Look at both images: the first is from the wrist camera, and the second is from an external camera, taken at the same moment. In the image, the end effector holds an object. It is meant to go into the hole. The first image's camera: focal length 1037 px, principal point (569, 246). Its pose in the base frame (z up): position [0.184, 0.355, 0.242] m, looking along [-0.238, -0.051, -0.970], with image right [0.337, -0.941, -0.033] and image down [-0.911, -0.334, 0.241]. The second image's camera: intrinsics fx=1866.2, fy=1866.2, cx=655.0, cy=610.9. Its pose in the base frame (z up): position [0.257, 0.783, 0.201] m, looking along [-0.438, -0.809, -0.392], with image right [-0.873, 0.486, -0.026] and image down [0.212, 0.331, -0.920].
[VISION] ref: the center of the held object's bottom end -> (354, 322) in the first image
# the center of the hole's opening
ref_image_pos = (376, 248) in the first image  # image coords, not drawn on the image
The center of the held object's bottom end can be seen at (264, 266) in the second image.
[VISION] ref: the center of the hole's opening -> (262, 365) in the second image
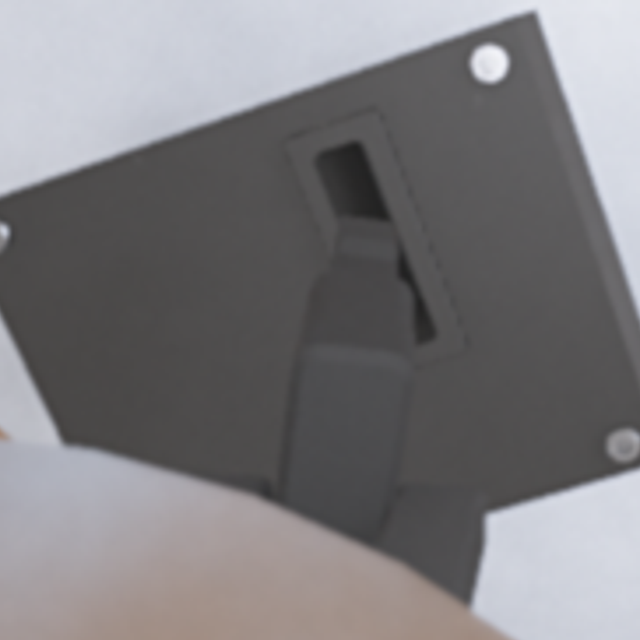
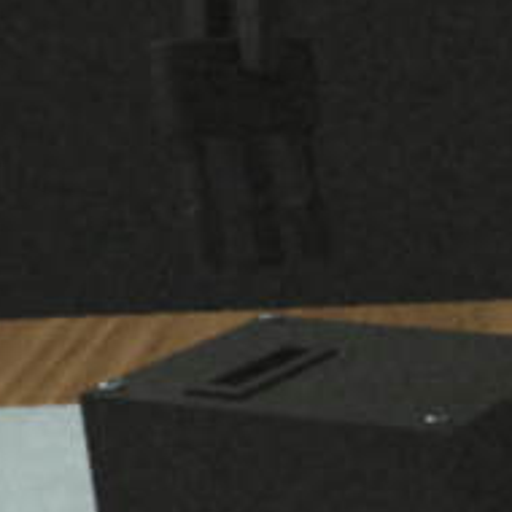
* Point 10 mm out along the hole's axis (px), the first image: (361, 265)
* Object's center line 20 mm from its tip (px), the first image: (347, 389)
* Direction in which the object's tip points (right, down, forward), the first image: [-0.15, -0.32, 0.94]
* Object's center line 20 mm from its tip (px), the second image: (251, 176)
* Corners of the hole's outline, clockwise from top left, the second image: (204, 383), (287, 345), (317, 348), (236, 387)
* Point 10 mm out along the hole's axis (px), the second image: (257, 322)
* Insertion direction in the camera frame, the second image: [0.03, 0.92, 0.39]
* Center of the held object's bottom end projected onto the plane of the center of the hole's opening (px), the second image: (275, 360)
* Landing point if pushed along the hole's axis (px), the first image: (387, 279)
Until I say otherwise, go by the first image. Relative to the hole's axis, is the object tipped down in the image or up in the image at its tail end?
Down
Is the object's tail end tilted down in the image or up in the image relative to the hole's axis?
Down
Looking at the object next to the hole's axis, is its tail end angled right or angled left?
Right
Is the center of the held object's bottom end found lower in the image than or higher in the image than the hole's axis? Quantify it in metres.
0.005 m lower
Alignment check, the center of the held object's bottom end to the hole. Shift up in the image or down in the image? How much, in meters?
0.005 m up
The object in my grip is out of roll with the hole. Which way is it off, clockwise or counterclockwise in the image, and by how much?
Clockwise, by 30°.
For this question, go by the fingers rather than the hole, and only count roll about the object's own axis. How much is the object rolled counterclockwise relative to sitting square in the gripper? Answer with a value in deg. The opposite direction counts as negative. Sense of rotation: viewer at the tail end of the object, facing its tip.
-10
